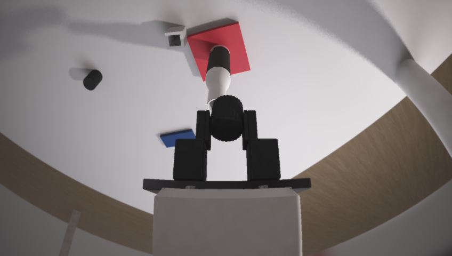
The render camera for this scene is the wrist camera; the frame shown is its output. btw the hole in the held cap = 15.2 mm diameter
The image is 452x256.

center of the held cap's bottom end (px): [227, 107]
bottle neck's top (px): [216, 106]
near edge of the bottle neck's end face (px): [216, 98]
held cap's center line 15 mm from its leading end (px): [226, 122]
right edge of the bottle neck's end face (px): [225, 106]
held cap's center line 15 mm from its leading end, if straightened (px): [227, 122]
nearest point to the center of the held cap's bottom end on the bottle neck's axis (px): [215, 116]
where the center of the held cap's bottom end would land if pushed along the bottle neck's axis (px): [227, 97]

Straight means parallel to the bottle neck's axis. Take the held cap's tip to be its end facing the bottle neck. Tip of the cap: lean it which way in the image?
Left

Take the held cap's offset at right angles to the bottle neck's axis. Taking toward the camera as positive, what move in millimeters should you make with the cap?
-8.1 mm

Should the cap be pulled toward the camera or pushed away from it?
pushed
